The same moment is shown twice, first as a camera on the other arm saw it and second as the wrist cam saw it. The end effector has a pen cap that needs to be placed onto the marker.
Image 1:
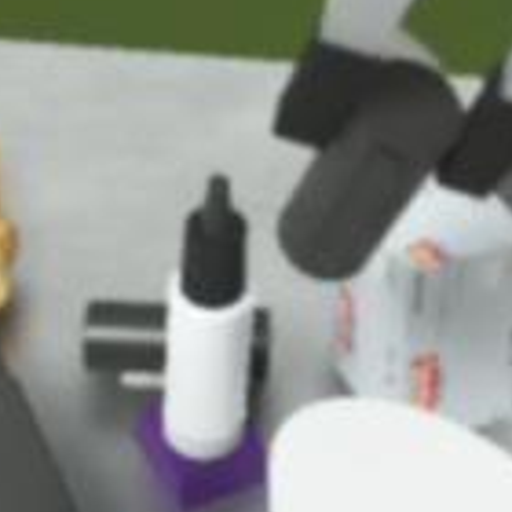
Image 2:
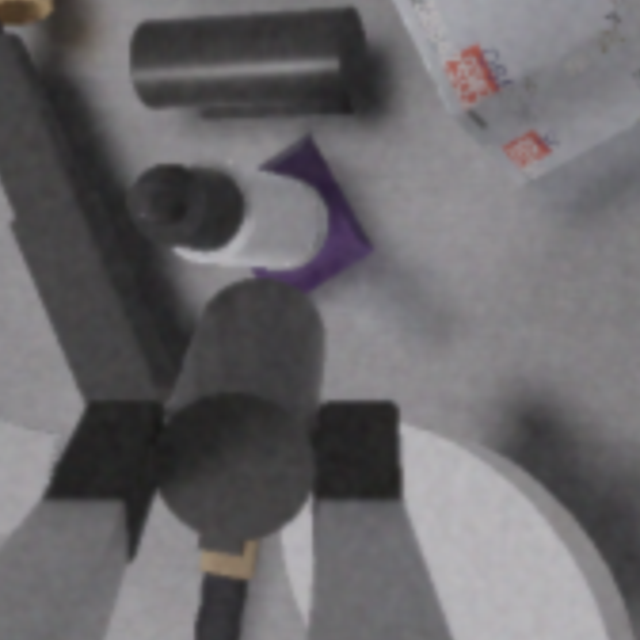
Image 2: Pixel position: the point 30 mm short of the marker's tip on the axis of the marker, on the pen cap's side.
[30, 181]

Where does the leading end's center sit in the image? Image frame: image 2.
[261, 339]

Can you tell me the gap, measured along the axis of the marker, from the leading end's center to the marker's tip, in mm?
6.0

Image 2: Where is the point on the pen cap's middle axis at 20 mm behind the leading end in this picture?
[248, 397]

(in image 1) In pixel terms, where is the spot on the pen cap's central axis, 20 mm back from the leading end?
[364, 175]

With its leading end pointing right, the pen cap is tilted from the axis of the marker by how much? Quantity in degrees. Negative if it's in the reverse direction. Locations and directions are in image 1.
-13

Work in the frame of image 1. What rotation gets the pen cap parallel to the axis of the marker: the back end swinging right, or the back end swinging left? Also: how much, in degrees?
13° left

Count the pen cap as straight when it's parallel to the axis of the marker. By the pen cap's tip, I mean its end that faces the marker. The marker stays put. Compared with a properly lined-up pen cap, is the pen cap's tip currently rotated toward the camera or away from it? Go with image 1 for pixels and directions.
The tip is rotated 18° away from the camera.

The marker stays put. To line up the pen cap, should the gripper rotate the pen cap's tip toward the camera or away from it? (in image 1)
Rotate the tip 18° toward the camera.

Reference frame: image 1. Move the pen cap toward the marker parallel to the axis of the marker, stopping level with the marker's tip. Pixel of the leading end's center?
[320, 264]

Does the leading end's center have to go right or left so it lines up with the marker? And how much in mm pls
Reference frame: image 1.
18.0 mm left

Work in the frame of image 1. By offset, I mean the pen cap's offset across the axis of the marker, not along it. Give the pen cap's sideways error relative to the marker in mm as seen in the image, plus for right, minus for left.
+18.0 mm

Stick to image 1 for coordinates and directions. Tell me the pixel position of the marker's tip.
[219, 180]

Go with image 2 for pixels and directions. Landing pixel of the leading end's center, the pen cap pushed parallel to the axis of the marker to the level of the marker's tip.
[275, 337]

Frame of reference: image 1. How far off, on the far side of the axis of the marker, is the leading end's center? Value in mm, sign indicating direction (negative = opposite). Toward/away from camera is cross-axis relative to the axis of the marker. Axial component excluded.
-18.1

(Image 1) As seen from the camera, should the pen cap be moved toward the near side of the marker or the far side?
far

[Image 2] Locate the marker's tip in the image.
[138, 199]

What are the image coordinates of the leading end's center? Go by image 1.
[324, 237]

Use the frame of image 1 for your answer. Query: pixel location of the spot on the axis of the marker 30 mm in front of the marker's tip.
[228, 35]

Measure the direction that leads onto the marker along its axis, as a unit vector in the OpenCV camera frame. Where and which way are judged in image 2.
[0.24, -0.08, 0.97]
